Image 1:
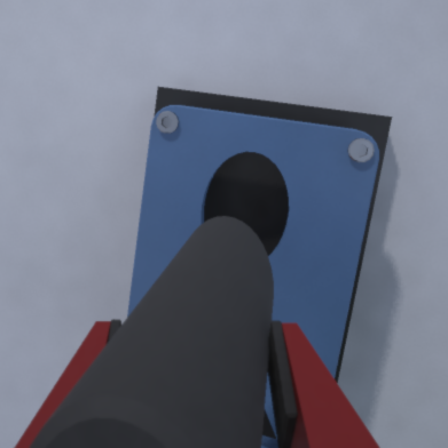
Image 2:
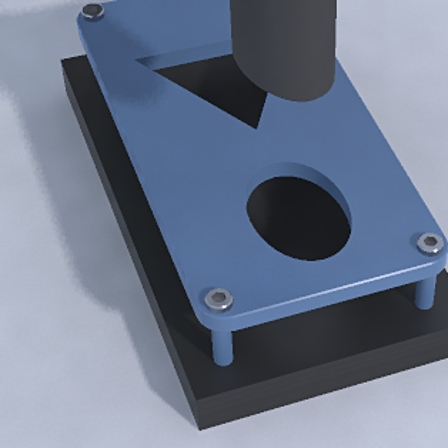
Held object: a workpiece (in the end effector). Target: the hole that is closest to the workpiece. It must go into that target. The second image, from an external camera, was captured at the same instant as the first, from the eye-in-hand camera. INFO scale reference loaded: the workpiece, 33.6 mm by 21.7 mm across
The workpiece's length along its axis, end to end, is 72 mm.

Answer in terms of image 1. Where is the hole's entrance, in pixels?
[243, 213]
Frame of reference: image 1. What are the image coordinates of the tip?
[225, 287]
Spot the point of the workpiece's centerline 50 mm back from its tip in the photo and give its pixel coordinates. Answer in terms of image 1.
[175, 425]
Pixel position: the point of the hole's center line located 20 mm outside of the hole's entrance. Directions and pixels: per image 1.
[237, 229]
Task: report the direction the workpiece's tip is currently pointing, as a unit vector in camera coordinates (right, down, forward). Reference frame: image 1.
[0.24, -0.13, 0.96]
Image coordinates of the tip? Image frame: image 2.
[282, 62]
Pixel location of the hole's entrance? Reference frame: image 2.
[298, 209]
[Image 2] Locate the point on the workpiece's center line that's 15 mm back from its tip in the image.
[282, 10]
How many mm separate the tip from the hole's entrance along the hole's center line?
41.6 mm
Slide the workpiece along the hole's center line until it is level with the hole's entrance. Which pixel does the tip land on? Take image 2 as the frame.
[284, 189]
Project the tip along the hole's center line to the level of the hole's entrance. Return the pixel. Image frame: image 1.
[242, 240]
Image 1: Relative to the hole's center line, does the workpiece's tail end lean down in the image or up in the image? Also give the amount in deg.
0°
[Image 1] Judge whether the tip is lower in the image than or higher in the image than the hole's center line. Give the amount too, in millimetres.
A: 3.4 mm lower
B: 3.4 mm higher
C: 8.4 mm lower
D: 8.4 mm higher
C
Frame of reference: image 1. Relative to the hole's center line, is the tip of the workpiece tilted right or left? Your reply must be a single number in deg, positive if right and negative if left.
0
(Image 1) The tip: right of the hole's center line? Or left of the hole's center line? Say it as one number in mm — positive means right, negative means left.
-0.4
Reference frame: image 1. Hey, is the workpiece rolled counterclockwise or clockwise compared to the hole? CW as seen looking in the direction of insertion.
counterclockwise
